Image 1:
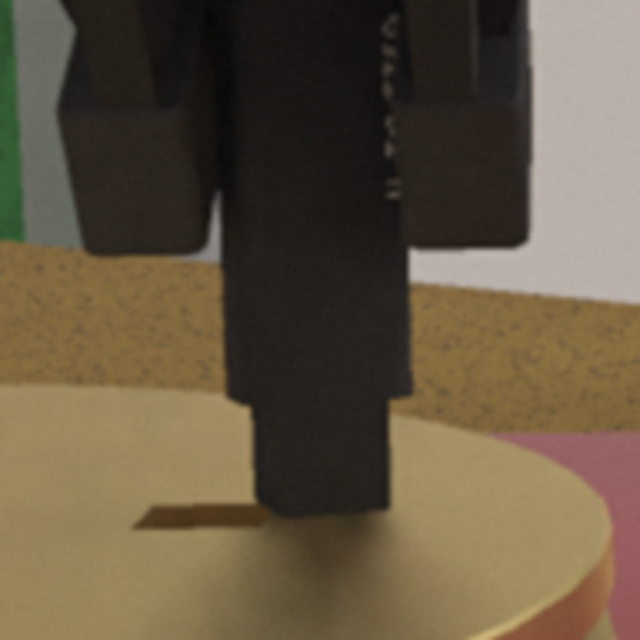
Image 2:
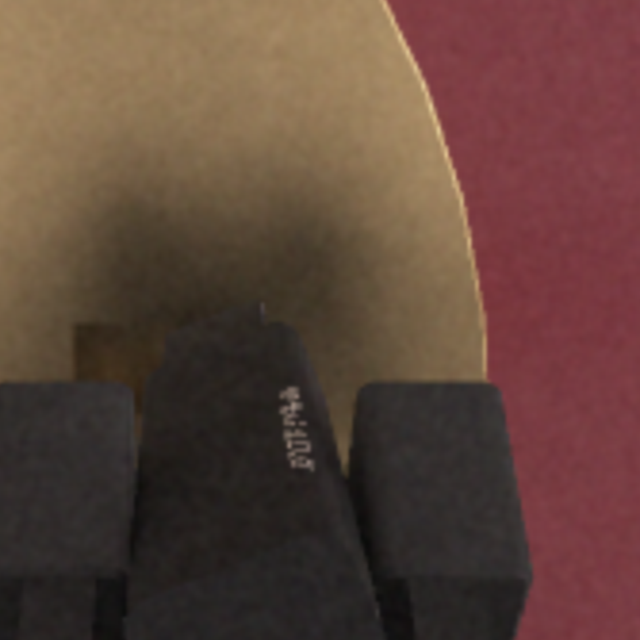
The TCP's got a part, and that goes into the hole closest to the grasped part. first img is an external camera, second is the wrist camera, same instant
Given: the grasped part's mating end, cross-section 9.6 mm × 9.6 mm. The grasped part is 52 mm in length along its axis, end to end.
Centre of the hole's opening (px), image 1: (205, 516)
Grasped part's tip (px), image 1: (322, 506)
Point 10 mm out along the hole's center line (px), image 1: (200, 400)
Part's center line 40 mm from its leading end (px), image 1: (308, 36)
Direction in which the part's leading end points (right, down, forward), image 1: [0.02, 0.99, 0.12]
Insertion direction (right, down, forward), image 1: [0.02, 0.99, 0.14]
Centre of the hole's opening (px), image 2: (128, 379)
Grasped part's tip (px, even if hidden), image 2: (230, 360)
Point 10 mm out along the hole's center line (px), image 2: (123, 420)
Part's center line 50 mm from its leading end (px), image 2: (254, 624)
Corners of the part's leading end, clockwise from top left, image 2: (167, 334), (257, 298), (293, 385), (204, 421)
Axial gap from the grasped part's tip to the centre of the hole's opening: 0.3 mm
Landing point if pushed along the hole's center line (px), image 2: (230, 359)
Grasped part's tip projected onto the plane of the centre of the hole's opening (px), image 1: (322, 510)

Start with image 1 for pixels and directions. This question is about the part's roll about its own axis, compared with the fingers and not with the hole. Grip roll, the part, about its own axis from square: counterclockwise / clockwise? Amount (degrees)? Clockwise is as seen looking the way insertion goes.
Counterclockwise, 22.5°

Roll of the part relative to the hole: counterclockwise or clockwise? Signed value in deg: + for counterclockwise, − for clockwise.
22.5

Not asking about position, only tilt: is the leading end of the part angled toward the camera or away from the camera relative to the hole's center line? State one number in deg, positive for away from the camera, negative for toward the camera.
-1.3

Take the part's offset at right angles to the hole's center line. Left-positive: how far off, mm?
-10.0 mm

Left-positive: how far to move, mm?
10.0 mm
